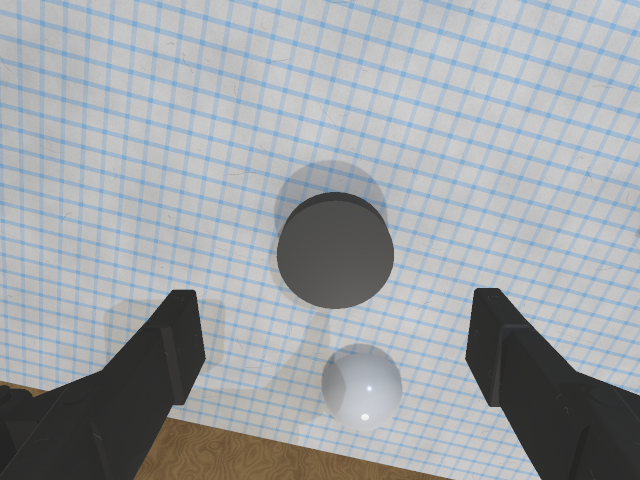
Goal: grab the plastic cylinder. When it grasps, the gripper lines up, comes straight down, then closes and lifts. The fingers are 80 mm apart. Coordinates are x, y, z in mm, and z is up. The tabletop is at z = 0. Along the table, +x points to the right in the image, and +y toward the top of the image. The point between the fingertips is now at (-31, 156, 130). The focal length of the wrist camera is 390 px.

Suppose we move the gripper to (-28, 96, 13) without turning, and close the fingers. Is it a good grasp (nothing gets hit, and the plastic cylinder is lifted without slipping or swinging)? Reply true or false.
false

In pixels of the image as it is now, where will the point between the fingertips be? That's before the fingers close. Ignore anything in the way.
(336, 303)

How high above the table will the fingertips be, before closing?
13 mm

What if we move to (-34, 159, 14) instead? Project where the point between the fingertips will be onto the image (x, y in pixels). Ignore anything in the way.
(328, 209)

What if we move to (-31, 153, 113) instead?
(333, 306)

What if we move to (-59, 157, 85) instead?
(265, 262)

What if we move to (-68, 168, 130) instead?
(207, 290)

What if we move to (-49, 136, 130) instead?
(277, 380)

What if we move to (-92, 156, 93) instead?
(179, 270)

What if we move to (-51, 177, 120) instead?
(270, 249)

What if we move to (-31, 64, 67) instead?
(331, 407)
